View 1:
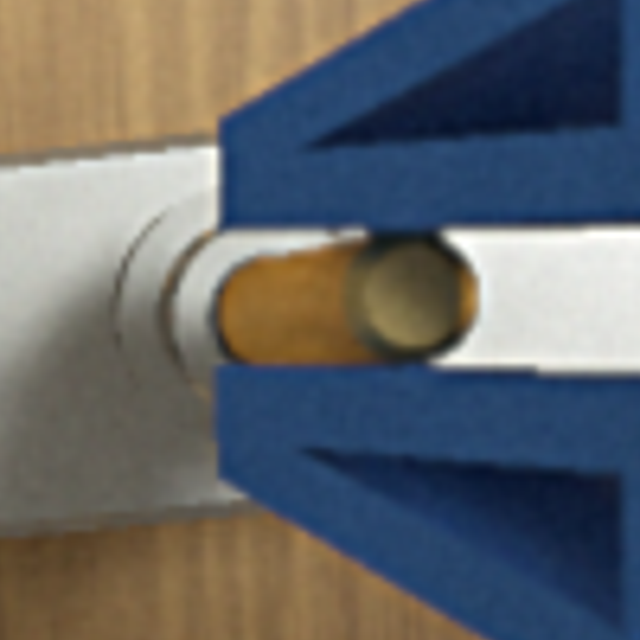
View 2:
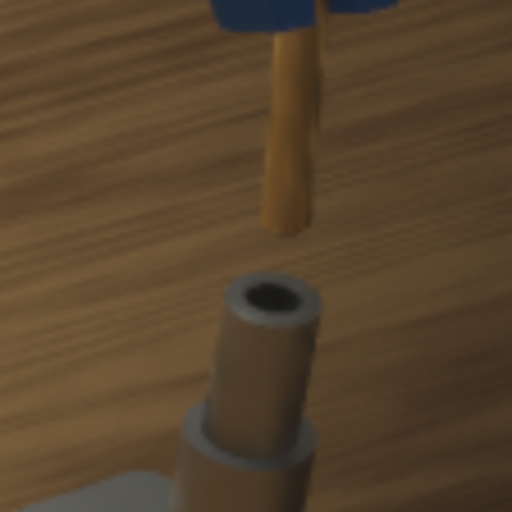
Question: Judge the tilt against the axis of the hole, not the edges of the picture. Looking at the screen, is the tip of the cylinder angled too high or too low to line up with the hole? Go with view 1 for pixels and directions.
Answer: Too low
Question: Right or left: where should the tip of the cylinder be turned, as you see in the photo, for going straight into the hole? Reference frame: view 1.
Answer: right
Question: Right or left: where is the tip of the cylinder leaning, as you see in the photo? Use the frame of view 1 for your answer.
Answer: left
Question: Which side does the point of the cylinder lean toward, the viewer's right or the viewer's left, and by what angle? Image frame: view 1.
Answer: The viewer's left, 6°
